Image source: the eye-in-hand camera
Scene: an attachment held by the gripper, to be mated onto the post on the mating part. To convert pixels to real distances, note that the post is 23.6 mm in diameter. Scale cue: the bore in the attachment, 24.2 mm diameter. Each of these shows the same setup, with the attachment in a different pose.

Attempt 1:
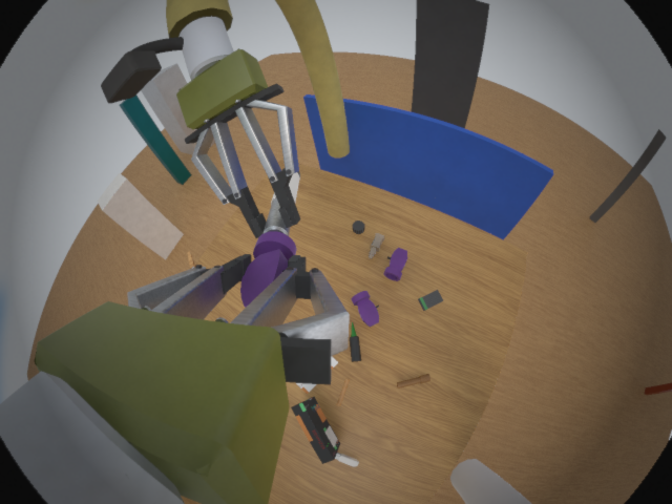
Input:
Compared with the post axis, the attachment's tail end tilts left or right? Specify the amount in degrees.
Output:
4.0° left
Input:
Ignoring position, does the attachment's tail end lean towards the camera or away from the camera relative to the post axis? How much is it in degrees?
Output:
1.7° towards
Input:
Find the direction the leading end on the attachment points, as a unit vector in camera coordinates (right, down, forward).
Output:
[0.02, -0.68, 0.73]

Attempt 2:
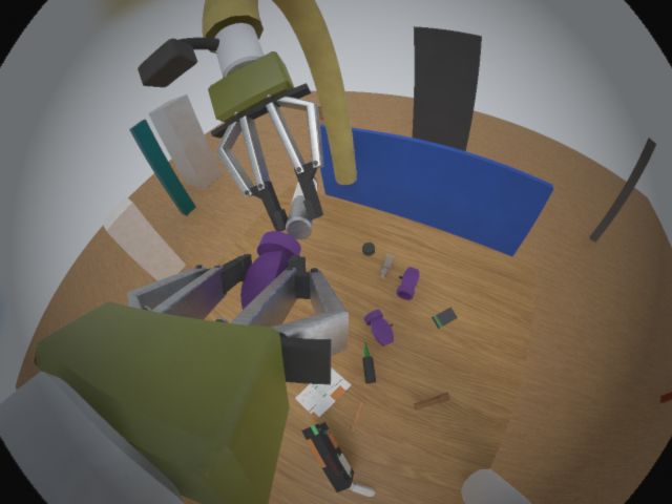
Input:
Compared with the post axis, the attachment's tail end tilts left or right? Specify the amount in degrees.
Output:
5.8° left
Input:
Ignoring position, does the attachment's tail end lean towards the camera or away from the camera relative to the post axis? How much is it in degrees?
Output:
20.4° away
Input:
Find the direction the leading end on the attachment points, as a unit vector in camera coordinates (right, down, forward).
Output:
[0.17, -0.79, 0.58]
